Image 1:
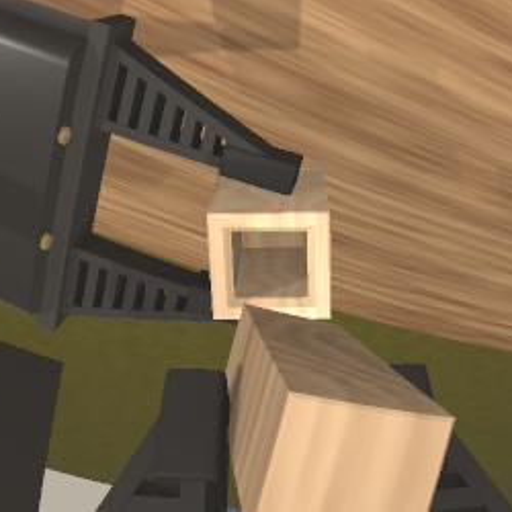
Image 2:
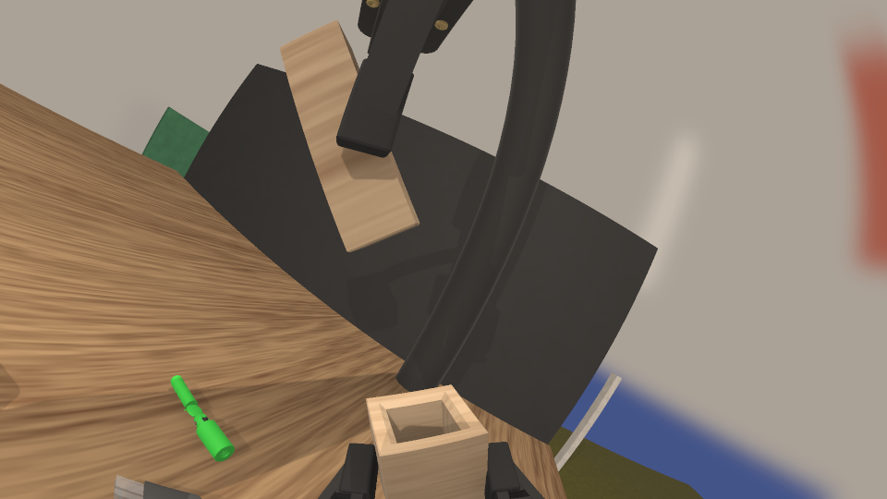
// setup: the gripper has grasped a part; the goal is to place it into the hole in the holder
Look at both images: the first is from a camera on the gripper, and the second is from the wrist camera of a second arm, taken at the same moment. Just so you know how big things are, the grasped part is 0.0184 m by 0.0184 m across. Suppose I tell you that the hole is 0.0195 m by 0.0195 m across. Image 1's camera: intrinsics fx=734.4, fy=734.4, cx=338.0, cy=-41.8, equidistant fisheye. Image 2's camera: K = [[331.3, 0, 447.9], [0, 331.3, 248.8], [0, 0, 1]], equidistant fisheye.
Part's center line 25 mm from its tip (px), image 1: (299, 393)
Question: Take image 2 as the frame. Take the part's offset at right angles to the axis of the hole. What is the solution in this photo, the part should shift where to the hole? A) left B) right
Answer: B
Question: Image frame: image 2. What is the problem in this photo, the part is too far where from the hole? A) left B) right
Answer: A
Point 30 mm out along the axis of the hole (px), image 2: (414, 326)
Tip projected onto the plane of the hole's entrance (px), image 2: (400, 413)
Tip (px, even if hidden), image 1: (279, 359)
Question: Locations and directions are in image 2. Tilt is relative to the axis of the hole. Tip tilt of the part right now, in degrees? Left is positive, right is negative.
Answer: -19.5°
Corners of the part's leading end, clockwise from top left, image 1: (245, 305), (335, 326), (313, 410), (222, 391)
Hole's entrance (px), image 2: (421, 415)
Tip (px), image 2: (387, 237)
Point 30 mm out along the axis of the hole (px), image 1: (267, 323)
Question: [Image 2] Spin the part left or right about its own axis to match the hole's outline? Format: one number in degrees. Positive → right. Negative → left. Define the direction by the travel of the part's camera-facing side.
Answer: 17.1
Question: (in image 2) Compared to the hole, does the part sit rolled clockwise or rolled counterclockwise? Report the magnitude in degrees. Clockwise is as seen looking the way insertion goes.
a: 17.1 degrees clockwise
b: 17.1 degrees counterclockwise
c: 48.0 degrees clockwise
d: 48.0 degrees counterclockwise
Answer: a
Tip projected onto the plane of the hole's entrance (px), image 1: (280, 248)
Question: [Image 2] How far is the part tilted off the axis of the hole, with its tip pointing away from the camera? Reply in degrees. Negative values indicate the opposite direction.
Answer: -4.7
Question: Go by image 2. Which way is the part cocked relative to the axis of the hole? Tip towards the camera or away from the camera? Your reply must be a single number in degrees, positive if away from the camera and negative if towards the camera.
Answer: -4.7
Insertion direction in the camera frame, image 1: [-0.07, -0.01, 1.00]
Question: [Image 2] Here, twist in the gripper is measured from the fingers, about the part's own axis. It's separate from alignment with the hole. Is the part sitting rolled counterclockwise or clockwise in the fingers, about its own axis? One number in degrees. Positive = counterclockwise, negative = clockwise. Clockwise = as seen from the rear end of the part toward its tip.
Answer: -15.8
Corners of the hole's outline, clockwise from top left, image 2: (385, 404), (441, 394), (461, 425), (396, 439)
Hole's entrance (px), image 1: (269, 268)
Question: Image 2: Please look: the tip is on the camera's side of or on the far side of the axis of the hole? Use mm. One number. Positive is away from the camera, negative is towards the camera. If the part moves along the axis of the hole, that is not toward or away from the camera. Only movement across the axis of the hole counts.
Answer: 2
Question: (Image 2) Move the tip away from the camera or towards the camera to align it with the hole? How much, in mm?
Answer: 2 mm towards
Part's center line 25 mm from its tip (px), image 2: (354, 153)
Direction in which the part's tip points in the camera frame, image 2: [0.37, 0.93, 0.08]
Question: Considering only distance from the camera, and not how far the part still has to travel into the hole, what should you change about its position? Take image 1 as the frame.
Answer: Move it farther from the camera
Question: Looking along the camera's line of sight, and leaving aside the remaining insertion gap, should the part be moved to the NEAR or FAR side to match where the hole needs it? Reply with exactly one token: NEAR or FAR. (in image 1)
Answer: FAR
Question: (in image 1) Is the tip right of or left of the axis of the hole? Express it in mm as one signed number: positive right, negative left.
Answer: 3
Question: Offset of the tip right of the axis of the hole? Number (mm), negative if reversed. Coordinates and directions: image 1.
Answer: 3
